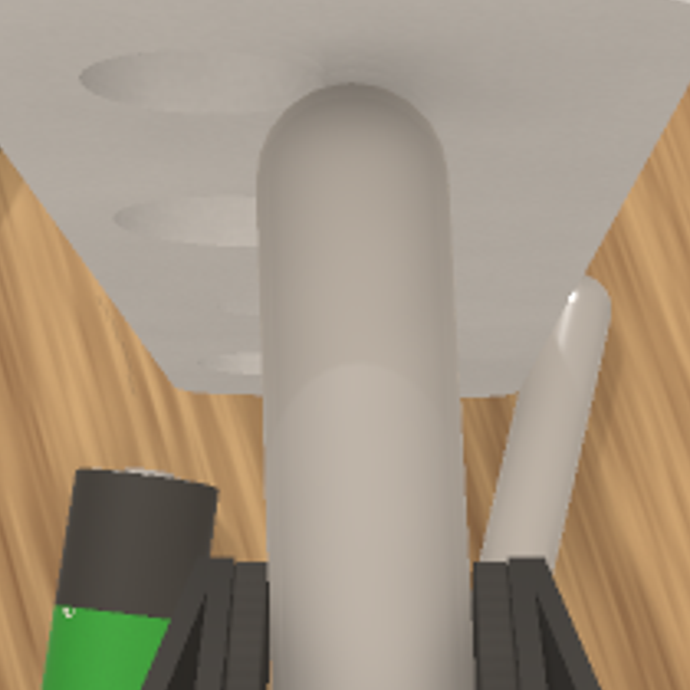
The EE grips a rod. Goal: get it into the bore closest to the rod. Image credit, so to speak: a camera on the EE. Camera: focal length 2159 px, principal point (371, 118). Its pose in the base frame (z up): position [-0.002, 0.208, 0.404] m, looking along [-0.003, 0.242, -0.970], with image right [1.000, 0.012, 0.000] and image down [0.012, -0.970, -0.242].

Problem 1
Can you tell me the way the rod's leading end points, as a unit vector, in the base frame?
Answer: [-0.06, 1.00, 0.00]
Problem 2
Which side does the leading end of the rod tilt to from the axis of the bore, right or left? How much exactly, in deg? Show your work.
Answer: Leading end at (348, 87)
30 mm back along its center line: (366, 521)
If it were straight, that would be at (341, 521)
The difference has a component of 24.7 px right
At about 14.94 px/mm, that's 24.7 / 14.94 = 1.7 mm
Its back end leans asin(1.7 / 30) = 3° that way, so its leading end points left
So: 3° left
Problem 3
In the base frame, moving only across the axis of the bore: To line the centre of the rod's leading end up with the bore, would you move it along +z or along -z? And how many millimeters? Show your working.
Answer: Move right ≈ -10.3 mm, along [1.00, 0.00, -0.05]
Move farther from the camera ≈ 0.8 mm, along [-0.05, 0.00, -1.00]
z: -10.3 × -0.05 + 0.8 × -1.0 = -0.3 mm
So: 0.3 mm -z
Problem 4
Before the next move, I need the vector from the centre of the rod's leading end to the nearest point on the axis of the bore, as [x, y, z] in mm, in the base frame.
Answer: [-10.3, 0.0, -0.3]
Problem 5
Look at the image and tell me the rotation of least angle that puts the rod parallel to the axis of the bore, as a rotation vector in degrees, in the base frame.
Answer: [0, 0, -3]
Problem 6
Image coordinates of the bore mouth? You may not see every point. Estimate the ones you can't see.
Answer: (202, 83)
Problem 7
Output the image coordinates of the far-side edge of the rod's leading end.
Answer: (347, 92)
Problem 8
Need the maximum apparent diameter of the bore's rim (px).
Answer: 245
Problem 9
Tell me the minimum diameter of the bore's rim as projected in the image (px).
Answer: 62
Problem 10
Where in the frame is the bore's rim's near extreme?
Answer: (199, 50)
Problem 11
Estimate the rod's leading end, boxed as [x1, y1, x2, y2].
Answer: [329, 82, 367, 92]
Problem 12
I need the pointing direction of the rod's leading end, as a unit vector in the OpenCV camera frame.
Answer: [-0.04, -0.97, 0.24]
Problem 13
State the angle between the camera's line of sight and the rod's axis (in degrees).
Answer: 75
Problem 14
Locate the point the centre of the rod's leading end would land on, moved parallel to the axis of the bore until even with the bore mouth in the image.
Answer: (348, 84)
